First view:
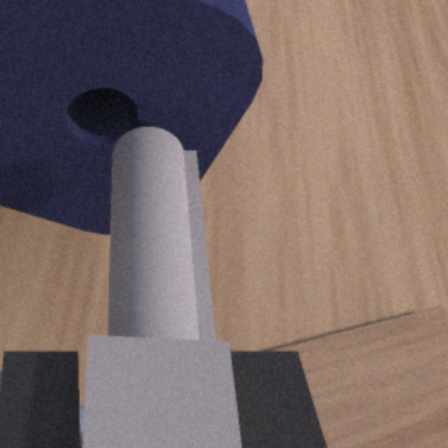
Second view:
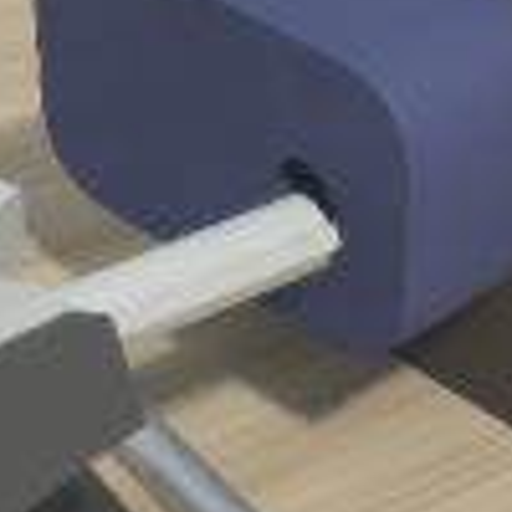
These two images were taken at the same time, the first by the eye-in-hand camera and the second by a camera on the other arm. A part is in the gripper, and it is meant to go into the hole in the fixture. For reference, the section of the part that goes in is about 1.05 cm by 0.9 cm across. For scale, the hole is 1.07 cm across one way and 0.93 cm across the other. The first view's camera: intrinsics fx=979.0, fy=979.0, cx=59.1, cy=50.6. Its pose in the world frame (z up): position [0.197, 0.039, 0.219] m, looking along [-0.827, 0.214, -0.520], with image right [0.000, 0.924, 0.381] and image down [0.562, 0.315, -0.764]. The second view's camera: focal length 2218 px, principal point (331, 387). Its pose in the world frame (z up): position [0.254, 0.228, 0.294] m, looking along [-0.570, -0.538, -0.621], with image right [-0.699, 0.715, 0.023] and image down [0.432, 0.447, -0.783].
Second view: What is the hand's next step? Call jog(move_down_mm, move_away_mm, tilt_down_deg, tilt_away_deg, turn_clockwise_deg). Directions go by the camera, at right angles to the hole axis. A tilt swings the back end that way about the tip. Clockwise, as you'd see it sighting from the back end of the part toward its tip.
jog(-4.1, 4.4, 6, -2, 22)
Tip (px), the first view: (148, 154)
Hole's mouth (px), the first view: (102, 116)
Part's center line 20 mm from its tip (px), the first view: (151, 261)
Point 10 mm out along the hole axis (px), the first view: (105, 168)
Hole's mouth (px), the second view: (302, 195)
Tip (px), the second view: (308, 231)
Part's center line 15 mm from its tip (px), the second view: (206, 272)
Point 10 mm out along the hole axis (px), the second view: (240, 228)
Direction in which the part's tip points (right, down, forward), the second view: [0.76, -0.35, 0.55]
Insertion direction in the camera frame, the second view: [0.70, -0.43, 0.57]
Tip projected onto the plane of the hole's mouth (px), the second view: (338, 214)
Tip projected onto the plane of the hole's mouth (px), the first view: (145, 129)
